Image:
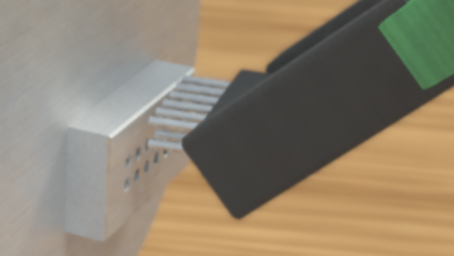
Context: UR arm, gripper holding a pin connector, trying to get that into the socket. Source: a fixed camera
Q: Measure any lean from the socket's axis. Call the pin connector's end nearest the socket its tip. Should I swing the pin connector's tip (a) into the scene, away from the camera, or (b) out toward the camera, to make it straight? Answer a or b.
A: a
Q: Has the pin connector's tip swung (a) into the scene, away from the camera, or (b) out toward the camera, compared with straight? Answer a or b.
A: b
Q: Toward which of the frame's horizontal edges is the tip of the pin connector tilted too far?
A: Toward the bottom edge
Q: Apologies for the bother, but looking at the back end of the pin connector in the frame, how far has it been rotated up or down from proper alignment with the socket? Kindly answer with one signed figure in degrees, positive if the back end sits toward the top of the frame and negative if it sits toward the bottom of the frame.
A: +4°
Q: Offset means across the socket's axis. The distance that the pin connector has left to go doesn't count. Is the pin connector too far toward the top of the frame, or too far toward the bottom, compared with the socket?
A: Too far toward the top
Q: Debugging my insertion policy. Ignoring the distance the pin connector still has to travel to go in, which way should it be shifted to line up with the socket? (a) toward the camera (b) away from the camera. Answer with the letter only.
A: b
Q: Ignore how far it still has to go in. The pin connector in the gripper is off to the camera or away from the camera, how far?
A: To the camera, 2 mm.
